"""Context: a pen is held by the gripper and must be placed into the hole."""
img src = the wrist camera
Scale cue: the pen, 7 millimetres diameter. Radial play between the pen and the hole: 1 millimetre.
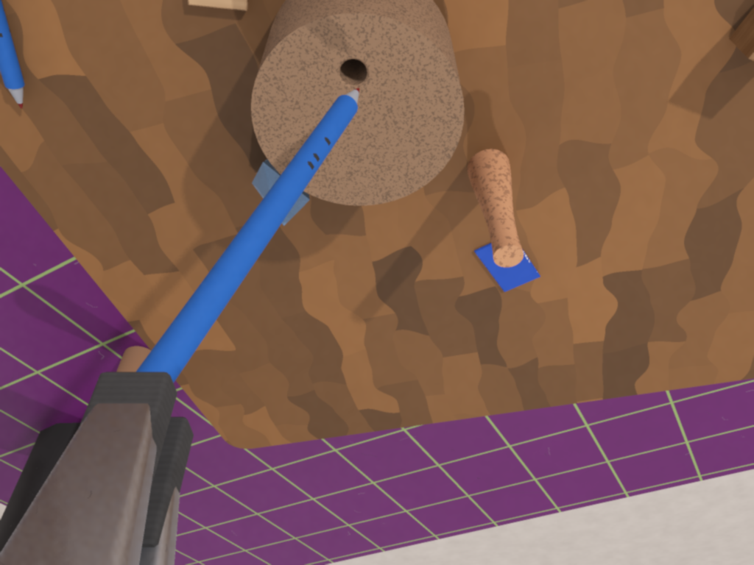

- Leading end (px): (358, 88)
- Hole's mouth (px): (353, 73)
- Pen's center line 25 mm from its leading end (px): (327, 132)
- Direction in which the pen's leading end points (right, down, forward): [0.33, -0.69, 0.64]
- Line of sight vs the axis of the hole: 26 degrees
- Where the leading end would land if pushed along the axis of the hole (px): (359, 72)
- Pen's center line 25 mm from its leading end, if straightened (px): (356, 131)
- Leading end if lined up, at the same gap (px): (352, 89)
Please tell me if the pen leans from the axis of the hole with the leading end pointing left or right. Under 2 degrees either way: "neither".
Right
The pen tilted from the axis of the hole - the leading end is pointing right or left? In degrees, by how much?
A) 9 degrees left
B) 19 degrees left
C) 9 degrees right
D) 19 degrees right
D
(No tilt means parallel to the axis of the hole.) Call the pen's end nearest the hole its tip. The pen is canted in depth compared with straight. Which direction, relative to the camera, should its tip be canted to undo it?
Away from the camera
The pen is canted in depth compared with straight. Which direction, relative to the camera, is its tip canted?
Toward the camera
